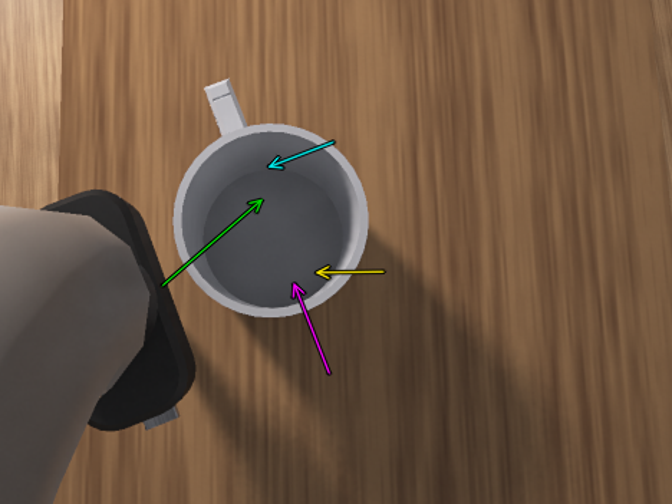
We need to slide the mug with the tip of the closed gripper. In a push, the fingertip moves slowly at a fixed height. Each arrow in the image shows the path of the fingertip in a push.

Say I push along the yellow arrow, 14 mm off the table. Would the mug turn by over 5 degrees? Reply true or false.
true
